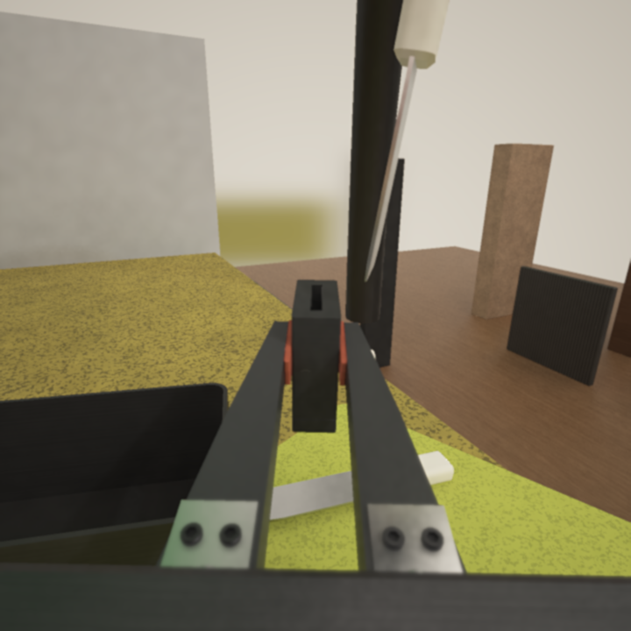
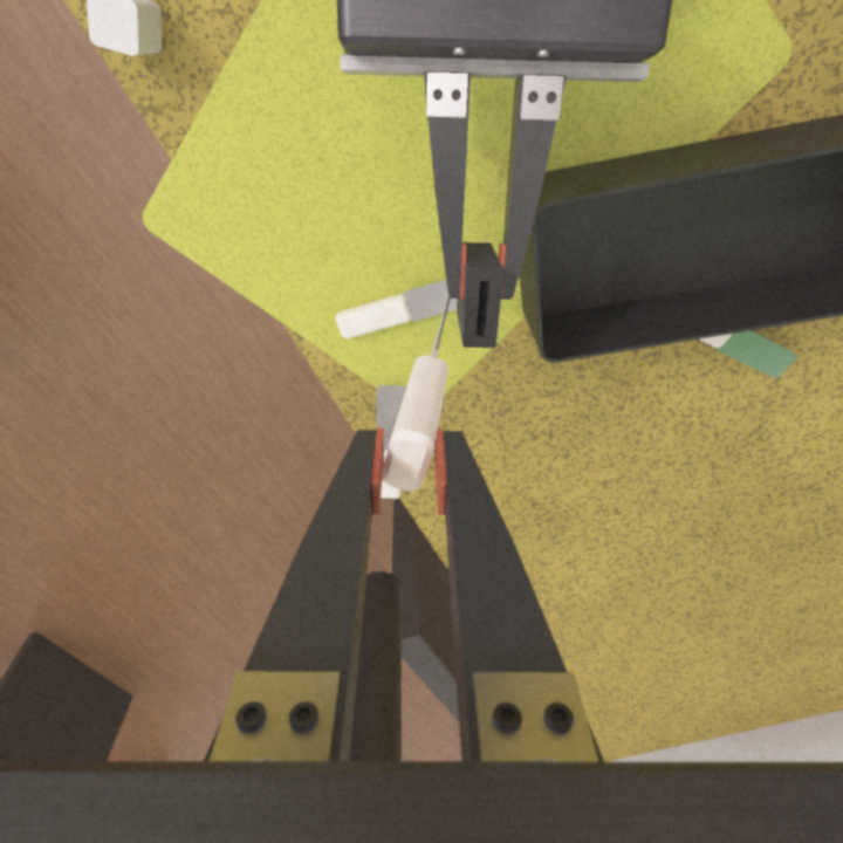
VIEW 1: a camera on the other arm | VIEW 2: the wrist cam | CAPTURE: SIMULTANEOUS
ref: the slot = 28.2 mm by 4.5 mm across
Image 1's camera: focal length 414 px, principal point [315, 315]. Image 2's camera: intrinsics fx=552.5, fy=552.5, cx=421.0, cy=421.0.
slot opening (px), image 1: [316, 296]
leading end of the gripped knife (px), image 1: [369, 272]
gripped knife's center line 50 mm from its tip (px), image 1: [399, 129]
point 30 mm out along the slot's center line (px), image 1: [318, 218]
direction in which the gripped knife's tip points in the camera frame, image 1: [-0.15, 0.90, 0.41]
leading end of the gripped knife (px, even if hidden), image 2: [443, 316]
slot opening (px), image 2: [482, 309]
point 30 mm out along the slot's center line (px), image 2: [489, 333]
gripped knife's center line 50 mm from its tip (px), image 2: [432, 359]
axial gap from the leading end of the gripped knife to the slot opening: 9.9 mm
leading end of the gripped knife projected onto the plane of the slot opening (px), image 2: [442, 309]
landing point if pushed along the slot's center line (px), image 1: [367, 297]

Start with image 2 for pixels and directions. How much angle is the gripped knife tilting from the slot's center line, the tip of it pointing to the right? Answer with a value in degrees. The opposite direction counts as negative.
6.8

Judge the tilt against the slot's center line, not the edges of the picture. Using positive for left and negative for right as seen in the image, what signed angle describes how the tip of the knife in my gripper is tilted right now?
-6.8°

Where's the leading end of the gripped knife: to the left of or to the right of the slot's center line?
left

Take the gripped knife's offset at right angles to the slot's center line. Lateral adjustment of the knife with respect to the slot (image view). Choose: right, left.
Right

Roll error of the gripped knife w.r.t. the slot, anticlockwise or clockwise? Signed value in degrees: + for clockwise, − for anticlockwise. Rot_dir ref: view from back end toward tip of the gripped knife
13.9

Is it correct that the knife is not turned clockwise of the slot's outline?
No

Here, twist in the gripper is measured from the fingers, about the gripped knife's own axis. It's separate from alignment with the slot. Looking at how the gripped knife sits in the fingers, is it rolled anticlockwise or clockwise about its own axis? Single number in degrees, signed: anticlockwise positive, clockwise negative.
-14.0

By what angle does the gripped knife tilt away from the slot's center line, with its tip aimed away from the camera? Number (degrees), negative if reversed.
3.1
